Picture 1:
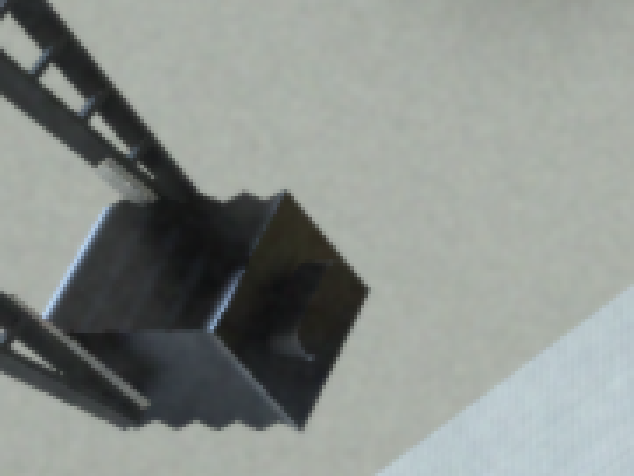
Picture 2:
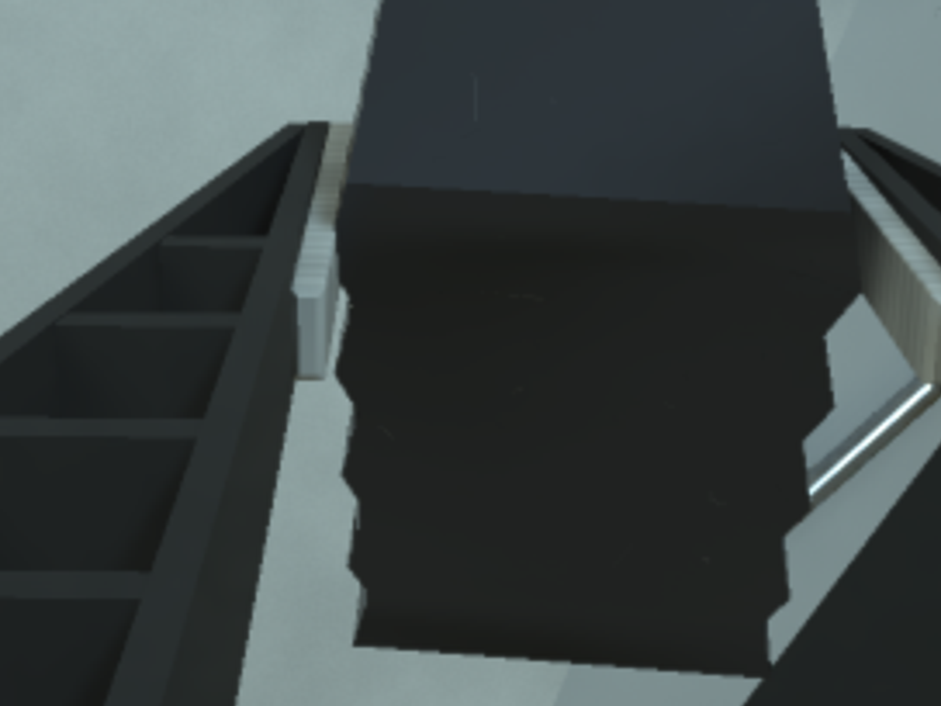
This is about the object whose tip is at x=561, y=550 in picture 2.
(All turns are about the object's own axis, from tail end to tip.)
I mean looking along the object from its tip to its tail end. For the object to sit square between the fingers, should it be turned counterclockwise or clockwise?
Clockwise
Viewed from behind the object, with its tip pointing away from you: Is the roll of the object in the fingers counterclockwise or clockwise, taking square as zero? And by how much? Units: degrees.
Clockwise, 5°
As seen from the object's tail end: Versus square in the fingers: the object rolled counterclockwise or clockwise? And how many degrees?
Clockwise, 5°
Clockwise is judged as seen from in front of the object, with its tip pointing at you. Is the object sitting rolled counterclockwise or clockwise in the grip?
Counterclockwise
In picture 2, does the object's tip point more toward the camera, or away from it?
Away
